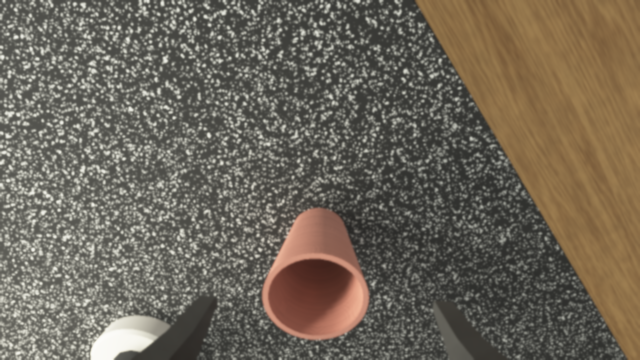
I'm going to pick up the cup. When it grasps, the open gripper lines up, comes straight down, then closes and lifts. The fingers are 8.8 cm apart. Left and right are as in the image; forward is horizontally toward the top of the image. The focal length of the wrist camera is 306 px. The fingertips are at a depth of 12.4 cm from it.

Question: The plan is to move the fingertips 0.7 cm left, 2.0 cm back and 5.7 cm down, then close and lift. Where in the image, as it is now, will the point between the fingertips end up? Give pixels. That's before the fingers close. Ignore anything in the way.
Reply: [313, 261]

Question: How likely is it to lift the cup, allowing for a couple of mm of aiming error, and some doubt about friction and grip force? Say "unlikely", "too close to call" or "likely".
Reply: too close to call
